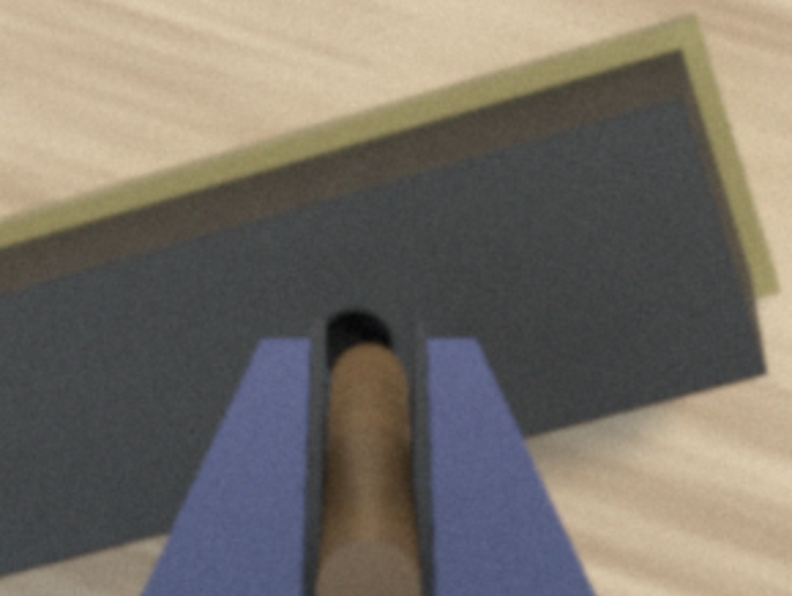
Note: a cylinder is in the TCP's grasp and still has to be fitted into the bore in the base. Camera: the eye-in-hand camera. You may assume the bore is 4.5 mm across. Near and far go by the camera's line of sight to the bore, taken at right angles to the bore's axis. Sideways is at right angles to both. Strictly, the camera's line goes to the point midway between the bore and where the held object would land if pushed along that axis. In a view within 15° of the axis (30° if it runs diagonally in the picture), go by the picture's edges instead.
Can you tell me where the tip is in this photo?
(368, 382)

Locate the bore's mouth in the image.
(355, 348)

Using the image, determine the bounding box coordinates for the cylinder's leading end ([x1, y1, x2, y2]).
[331, 345, 405, 418]

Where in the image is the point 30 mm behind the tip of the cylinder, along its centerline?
(368, 565)

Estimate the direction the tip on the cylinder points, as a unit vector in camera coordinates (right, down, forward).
[0.00, -0.06, 1.00]

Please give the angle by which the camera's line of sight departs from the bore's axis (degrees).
17 degrees

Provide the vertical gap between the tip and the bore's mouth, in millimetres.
9 mm

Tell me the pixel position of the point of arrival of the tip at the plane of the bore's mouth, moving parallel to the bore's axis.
(390, 343)

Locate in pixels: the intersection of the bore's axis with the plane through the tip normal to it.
(331, 387)

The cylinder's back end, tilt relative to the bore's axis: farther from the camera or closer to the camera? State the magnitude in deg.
Closer, 5 degrees

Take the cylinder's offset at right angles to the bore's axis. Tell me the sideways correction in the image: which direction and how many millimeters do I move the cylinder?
Left, 2 mm

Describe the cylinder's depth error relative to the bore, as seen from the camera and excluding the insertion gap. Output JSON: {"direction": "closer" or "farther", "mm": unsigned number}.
{"direction": "closer", "mm": 1}

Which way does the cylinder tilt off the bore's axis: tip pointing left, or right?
Left
